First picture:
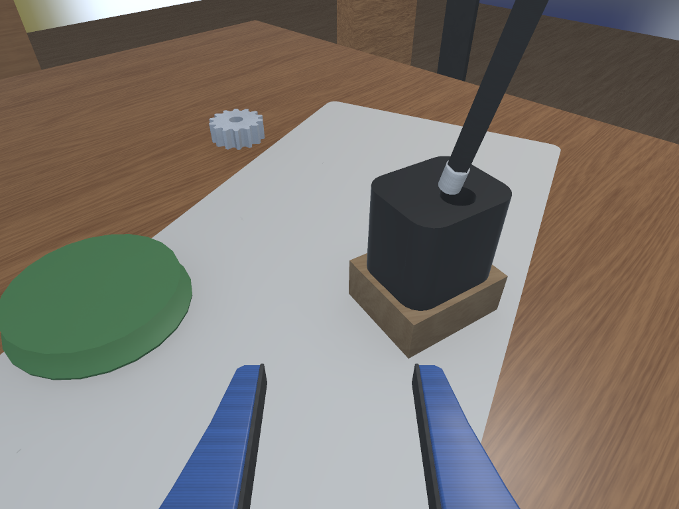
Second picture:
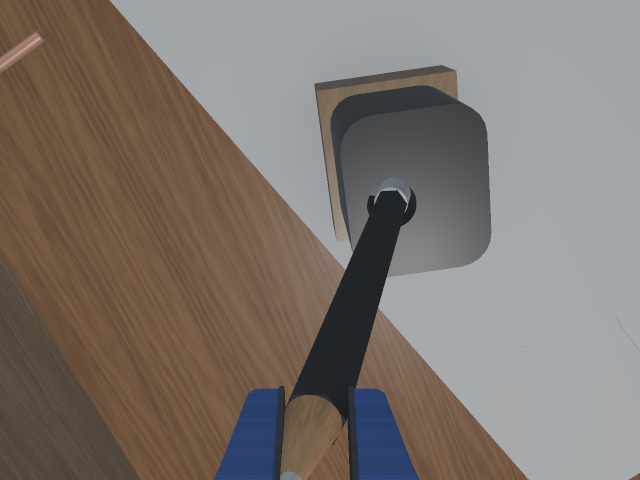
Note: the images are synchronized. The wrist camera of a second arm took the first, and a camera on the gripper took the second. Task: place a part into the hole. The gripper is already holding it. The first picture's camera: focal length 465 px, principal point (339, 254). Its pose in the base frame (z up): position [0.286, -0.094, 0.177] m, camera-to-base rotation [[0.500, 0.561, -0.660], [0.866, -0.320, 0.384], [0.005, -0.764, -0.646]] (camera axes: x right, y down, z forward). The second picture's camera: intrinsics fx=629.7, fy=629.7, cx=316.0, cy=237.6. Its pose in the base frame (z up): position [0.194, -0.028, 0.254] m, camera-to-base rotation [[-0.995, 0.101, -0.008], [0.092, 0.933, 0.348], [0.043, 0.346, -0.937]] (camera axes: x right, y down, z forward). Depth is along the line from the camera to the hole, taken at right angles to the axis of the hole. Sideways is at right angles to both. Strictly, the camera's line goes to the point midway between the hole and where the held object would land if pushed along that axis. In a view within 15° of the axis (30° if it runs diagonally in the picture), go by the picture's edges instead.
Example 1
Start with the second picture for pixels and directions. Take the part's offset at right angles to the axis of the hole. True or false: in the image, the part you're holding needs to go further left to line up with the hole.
True

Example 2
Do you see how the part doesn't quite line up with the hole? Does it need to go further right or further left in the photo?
It needs to go further left.

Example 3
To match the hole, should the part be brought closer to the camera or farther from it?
Farther

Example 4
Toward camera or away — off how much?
5 mm toward the camera.

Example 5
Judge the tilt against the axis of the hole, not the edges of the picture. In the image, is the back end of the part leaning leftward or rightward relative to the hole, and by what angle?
Leftward, 13°

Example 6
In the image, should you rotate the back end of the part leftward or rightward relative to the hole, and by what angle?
Rightward, 13°

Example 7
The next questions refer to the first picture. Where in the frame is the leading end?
(448, 187)

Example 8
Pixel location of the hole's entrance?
(457, 195)

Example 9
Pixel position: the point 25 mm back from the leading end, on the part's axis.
(470, 139)

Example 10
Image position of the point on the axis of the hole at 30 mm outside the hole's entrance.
(471, 128)

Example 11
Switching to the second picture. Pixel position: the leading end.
(394, 191)

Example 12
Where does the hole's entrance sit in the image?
(391, 205)

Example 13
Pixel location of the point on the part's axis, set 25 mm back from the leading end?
(385, 219)

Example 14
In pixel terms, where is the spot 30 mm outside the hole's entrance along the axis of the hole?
(409, 238)

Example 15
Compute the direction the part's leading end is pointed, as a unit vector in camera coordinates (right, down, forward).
[0.22, -0.35, 0.91]

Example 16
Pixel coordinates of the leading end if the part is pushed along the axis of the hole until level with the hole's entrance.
(392, 187)

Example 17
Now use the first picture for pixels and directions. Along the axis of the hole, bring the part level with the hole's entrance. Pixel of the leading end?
(446, 198)

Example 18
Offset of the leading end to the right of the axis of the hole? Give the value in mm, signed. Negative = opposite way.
-4

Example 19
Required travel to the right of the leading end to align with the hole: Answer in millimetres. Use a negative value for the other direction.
4

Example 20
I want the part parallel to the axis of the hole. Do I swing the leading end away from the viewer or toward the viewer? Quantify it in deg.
toward, 11°

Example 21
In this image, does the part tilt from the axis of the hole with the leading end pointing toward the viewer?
no

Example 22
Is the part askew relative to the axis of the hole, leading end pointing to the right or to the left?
left
